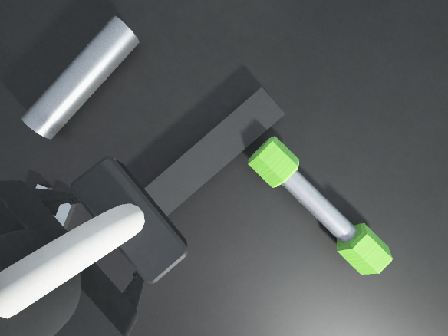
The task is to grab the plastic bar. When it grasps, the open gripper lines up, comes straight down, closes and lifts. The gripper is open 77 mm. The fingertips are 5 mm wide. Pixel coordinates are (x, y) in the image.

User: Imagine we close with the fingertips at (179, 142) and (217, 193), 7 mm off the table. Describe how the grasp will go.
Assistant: It's held firmly, and lifts cleanly.
